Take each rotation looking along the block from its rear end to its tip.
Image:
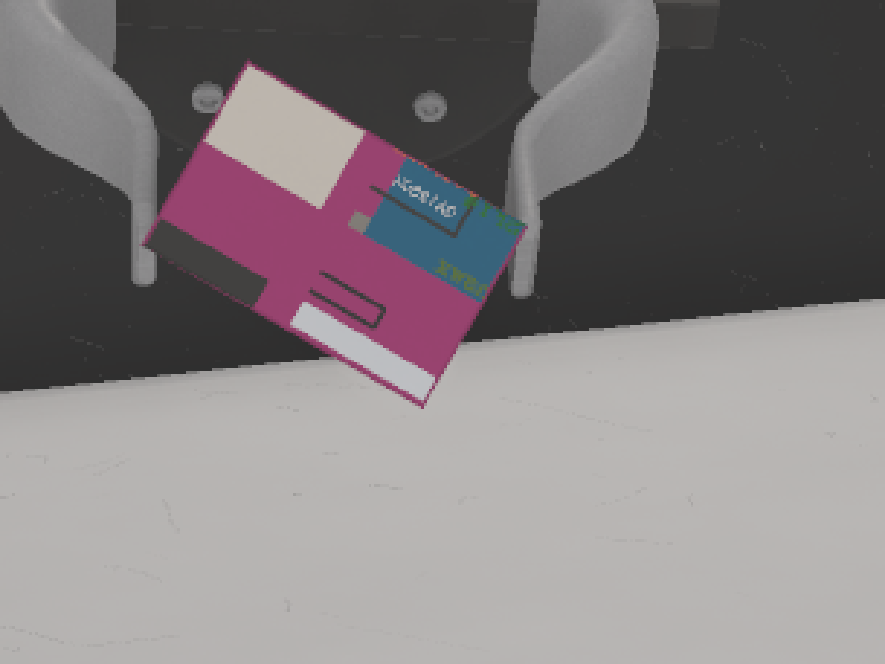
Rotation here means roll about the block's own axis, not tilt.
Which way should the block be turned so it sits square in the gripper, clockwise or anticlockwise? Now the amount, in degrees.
28° clockwise
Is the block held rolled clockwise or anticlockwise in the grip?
Anticlockwise
